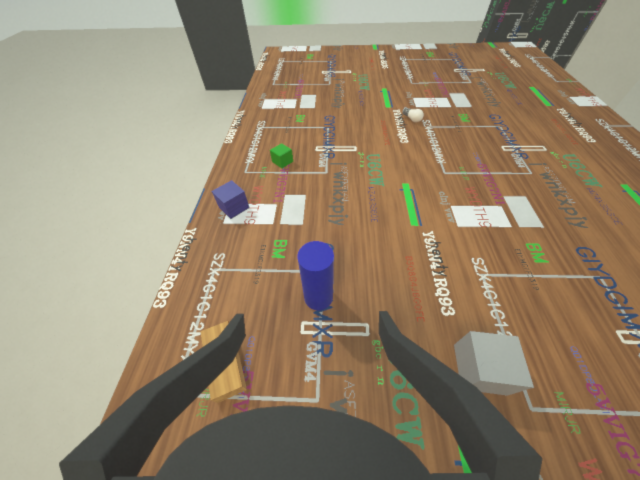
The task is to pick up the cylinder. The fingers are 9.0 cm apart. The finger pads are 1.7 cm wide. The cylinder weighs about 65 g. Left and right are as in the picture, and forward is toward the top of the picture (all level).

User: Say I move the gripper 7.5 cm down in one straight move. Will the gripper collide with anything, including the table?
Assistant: No.
